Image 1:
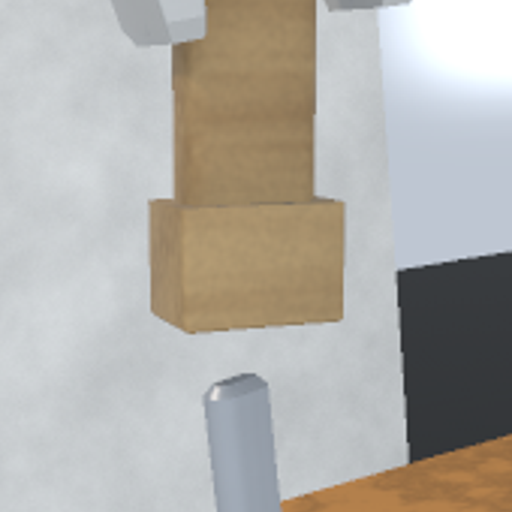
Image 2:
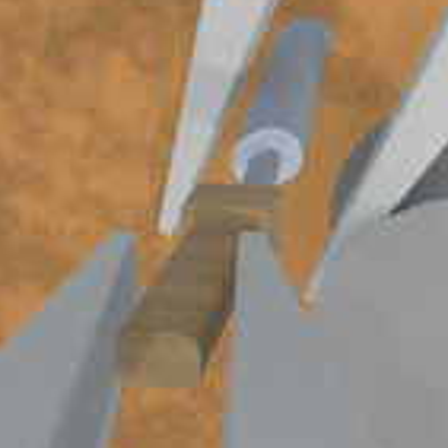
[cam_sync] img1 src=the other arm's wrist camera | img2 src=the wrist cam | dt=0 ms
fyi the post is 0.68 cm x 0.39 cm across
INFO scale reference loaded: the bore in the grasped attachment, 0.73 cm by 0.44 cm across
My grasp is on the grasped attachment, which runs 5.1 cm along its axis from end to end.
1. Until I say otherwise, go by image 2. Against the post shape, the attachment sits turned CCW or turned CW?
CW
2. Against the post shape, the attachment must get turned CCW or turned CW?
CCW
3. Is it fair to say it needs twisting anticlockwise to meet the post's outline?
Yes
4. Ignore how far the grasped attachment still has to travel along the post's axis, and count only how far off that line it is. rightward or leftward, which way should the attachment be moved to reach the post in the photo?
rightward
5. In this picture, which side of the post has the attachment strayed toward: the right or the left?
It has strayed toward the left.
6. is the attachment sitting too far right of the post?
no
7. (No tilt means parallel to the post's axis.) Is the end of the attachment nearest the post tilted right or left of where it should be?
right
